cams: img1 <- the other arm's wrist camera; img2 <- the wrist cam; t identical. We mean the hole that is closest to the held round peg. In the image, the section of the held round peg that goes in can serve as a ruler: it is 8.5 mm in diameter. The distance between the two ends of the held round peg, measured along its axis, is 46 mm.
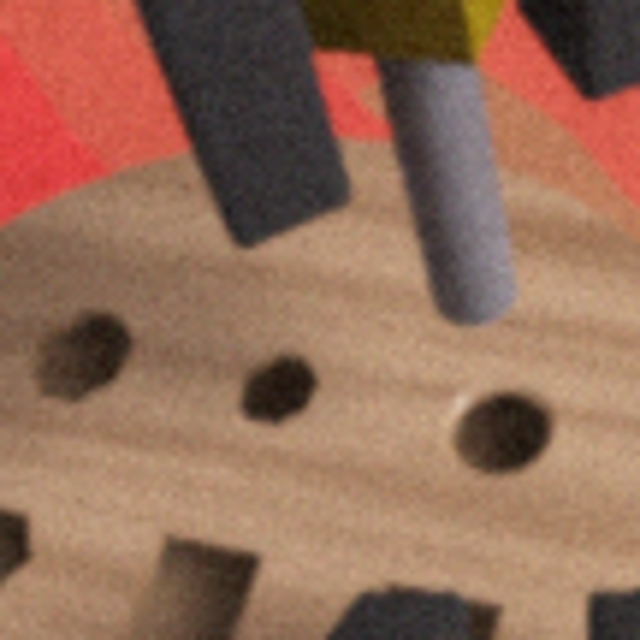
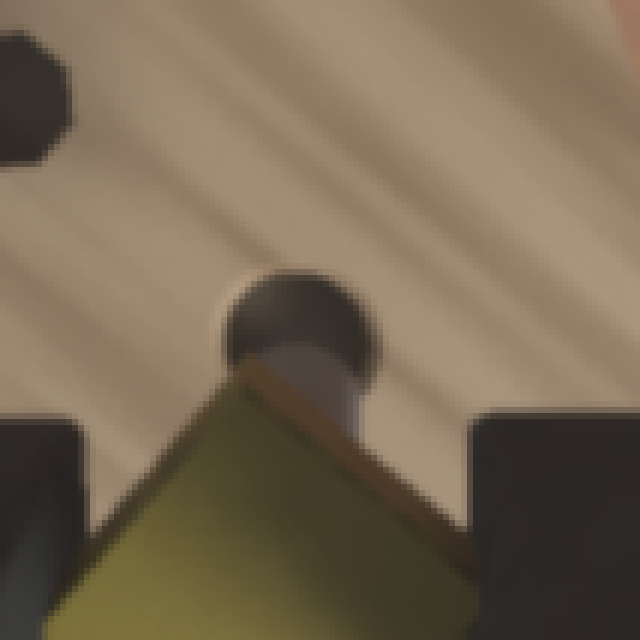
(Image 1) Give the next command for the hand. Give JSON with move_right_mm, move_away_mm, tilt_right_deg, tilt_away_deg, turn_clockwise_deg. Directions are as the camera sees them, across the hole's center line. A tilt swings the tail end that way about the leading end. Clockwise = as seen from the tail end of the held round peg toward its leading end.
{"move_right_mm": -0.7, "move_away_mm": -0.5, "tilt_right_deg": 0, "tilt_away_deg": 0, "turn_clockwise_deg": 0}
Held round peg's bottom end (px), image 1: (475, 292)
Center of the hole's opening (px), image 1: (498, 427)
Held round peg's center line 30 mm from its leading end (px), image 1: (428, 72)
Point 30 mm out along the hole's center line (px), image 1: (460, 259)
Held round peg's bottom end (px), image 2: (296, 408)
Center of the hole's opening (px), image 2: (295, 345)
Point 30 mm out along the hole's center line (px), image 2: (279, 433)
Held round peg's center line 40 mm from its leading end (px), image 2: (268, 580)
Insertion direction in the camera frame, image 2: [-0.05, -0.18, 0.98]
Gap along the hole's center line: 24 mm
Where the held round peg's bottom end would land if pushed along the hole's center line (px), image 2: (306, 341)
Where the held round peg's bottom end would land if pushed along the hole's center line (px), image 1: (503, 422)
